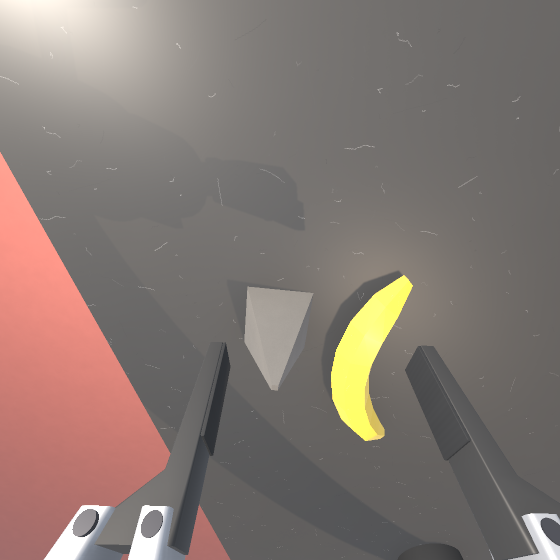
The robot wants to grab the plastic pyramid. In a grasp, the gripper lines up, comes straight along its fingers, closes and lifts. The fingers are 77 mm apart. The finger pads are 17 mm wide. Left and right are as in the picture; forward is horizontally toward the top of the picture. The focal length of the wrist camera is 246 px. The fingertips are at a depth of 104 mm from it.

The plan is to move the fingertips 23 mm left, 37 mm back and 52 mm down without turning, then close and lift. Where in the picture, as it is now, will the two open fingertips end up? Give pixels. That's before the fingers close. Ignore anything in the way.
(215, 347) and (328, 349)

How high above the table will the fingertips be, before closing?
43 mm

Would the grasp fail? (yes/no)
no
